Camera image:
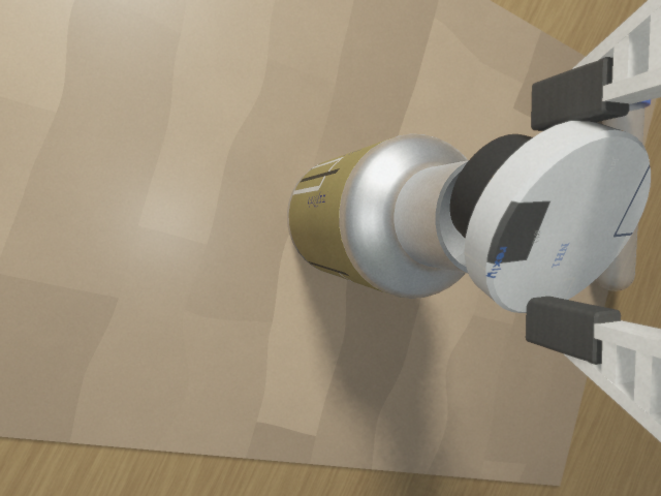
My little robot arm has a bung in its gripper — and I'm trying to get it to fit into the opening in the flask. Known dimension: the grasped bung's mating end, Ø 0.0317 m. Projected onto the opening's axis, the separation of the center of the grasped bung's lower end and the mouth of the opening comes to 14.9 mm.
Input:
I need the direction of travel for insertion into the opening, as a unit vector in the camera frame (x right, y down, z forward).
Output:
[-0.35, -0.06, 0.93]
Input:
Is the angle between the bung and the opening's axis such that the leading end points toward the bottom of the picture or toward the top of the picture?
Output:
Up
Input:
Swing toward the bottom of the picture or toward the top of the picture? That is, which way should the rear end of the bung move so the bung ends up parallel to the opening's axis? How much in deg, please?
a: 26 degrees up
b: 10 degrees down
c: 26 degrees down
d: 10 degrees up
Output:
a
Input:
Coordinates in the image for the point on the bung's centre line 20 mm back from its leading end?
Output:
(558, 224)
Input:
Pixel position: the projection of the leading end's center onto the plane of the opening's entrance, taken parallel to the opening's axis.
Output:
(461, 192)
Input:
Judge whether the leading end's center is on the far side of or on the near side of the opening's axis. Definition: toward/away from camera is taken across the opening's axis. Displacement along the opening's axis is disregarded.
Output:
Near side
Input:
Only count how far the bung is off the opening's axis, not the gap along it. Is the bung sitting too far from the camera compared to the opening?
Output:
No
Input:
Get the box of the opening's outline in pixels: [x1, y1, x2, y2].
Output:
[439, 163, 527, 270]
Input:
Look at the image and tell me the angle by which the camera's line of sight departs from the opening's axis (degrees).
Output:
40 degrees
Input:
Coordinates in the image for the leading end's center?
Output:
(497, 189)
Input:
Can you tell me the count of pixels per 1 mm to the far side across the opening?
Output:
2.7
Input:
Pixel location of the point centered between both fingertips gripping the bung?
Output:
(539, 214)
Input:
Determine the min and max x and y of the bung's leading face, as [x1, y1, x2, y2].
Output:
[449, 134, 542, 238]
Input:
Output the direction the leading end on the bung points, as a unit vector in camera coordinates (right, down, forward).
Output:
[-0.39, -0.49, 0.78]
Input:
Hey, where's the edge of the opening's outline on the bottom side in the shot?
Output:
(485, 270)
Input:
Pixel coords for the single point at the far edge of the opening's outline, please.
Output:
(527, 215)
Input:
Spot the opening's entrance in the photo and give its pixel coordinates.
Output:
(485, 217)
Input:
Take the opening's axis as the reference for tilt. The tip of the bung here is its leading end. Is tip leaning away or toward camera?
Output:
toward
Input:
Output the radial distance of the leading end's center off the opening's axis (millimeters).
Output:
11 mm
